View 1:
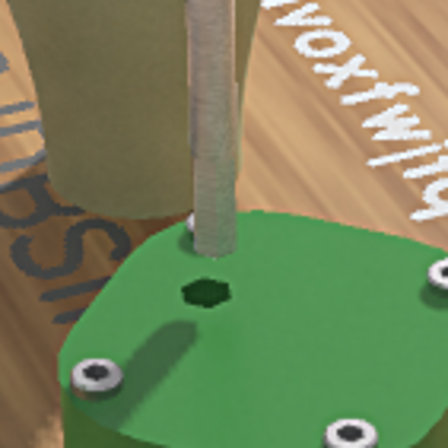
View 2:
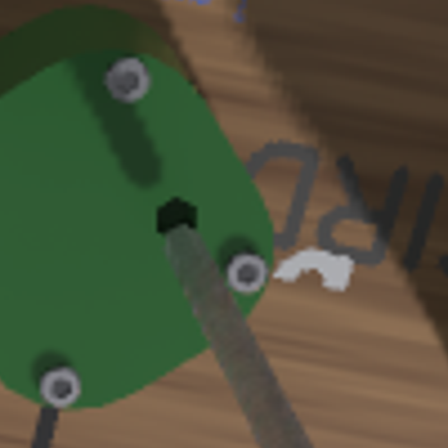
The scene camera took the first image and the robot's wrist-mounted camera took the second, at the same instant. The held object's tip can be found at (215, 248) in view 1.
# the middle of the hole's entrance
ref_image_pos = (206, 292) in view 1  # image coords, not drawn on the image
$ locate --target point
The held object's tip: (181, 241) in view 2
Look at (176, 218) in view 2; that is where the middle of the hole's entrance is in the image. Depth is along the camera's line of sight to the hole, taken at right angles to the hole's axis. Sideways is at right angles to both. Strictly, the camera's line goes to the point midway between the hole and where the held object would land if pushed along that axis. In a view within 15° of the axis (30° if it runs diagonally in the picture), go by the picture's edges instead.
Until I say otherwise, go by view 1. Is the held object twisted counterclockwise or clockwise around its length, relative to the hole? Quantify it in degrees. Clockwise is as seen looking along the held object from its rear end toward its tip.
Unclear from this view: somewhere between 17° clockwise and 12° counterclockwise. I'd look again from closer, or from another side.
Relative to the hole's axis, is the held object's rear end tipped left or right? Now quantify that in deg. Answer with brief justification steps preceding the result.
Tip at (215, 248)
20 mm back along its center line: (211, 50)
If it were straight, that would be at (208, 52)
The difference has a component of 2.6 px right
At about 11.83 px/mm, that's 2.6 / 11.83 = 0.2 mm
Its rear end leans asin(0.2 / 20) = 1° that way, so its tip points left
Answer: Right, 1°
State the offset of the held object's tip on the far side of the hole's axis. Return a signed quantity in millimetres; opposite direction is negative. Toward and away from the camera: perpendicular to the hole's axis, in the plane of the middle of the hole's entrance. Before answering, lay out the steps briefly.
View 1: tip at (215, 248), hole at (206, 292)
View 2: tip at (181, 241), hole at (176, 218)
Let g be the gap along the axis, d the offset away from view 1's camera, and s the offset to the right in view 1
s ≈ 1.0 mm
In view 1 it looks 3.9 mm out along the axis: 0.82 g + 0.58 d = 3.9
In view 2 it looks 2.4 mm out along the axis: 0.33 g + 0.83 d + 0.45 s = 2.4
Solving: g = 4.3 mm, d = 0.6 mm
Answer: 0.6
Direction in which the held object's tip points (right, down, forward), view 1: [0.05, 0.86, 0.50]
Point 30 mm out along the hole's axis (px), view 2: (225, 312)
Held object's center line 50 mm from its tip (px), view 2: (275, 426)
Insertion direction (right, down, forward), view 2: [-0.04, -0.41, 0.91]
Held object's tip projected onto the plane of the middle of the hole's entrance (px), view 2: (174, 229)
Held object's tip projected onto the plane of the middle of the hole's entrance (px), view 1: (217, 289)
